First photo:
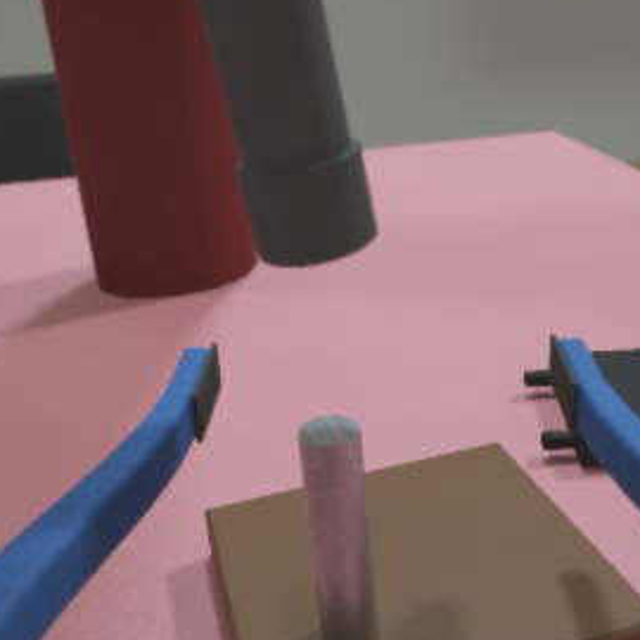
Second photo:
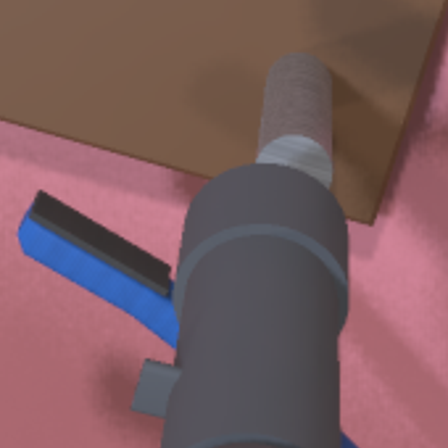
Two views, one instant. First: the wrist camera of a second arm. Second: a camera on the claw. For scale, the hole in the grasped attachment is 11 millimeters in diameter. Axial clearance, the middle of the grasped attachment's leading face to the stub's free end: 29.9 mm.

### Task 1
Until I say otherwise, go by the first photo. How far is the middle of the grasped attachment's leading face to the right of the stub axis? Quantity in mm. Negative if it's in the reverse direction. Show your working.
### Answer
Leading end at (318, 243), stub at (328, 430)
Gap along the axis ≈ 29.9 mm
Pushed straight on, it lands at (336, 418)
Its miss has a component of 8.8 px right
Scale that way ≈ 6.19 px/mm
Offset = 8.8 / 6.19 = 1.4 mm
Answer: 1.4
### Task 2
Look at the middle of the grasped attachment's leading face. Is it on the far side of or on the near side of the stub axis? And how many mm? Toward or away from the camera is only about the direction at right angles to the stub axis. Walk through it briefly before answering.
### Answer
The first photo: leading end at (318, 243), stub at (328, 430)
The second photo: leading end at (265, 235), stub at (293, 172)
Let g be the gap along the axis, d the offset away from the first photo's camera, and s the offset to the right in the first photo
s ≈ 1.4 mm
In the first photo it looks 28.2 mm out along the axis: 0.88 g + 0.47 d = 28.2
In the second photo it looks -2.7 mm across the axis (right is positive): -0.91 d + 0.42 s = -2.7
Solving: g = 30.1 mm, d = 3.6 mm
Answer: Far side, 3.6 mm
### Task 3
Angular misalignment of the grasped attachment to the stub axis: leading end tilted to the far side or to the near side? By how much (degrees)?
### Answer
Far side, 4 degrees
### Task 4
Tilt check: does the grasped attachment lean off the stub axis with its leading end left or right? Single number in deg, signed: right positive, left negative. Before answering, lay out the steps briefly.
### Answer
Leading end at (318, 243)
30 mm back along its center line: (271, 43)
If it were straight, that would be at (297, 38)
The difference has a component of 26.7 px left
At about 7.21 px/mm, that's 26.7 / 7.21 = 3.7 mm
Its rear end leans asin(3.7 / 30) = 7° that way, so its leading end points right
Answer: 7
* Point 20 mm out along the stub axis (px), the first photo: (316, 313)
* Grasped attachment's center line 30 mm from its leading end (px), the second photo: (255, 389)
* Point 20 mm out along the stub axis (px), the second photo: (290, 228)
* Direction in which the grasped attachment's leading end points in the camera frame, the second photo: [-0.01, -0.54, 0.84]
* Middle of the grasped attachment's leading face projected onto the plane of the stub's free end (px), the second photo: (274, 150)
